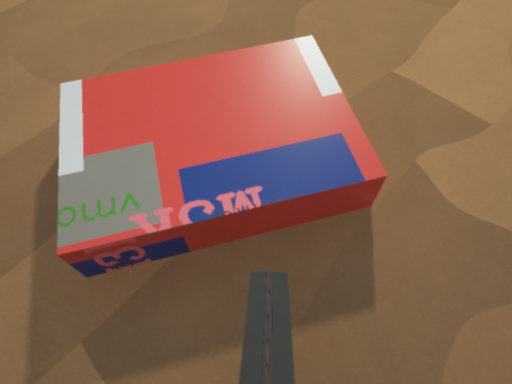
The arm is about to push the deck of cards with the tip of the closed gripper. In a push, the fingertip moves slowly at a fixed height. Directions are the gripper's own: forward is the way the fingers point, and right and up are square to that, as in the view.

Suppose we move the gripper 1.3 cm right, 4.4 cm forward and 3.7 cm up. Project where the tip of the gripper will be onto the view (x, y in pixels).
[314, 115]

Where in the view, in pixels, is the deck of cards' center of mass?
[211, 143]

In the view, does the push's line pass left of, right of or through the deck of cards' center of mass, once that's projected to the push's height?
Right of it

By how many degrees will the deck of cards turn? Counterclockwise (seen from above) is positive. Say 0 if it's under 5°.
35
